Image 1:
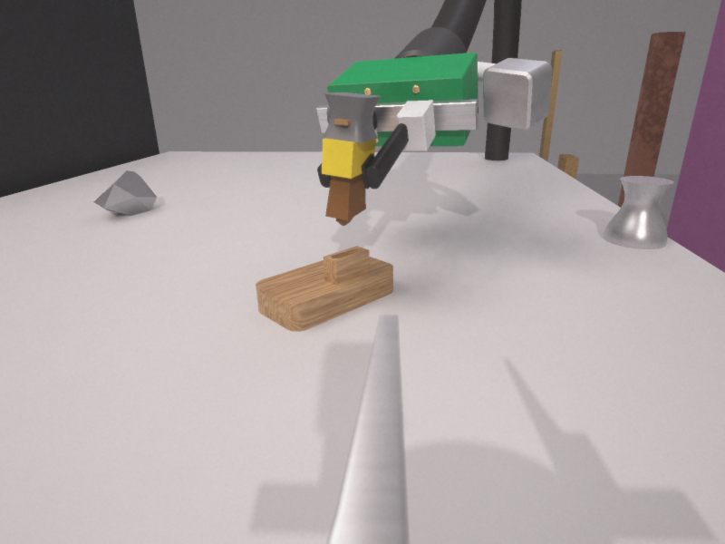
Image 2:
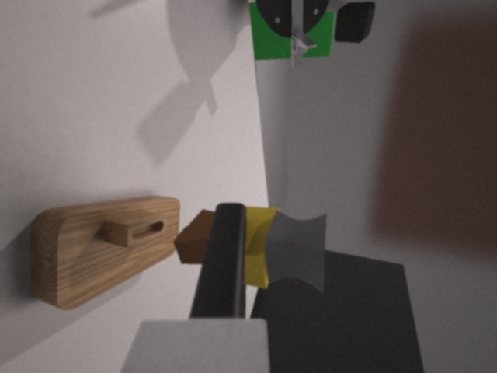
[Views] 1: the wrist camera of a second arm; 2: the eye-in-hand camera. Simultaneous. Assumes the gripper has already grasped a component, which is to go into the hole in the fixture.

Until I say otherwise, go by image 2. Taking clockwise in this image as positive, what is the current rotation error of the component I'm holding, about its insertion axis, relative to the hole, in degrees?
-24.4°
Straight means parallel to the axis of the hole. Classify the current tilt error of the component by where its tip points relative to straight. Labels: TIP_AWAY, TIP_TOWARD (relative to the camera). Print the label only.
TIP_AWAY
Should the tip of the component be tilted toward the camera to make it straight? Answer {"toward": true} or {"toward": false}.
{"toward": true}
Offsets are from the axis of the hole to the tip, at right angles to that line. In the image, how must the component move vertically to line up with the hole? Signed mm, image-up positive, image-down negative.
-2 mm
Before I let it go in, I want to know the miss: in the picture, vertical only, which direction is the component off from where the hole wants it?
Up
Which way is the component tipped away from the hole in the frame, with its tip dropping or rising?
dropping
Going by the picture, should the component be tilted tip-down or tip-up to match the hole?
tip-up
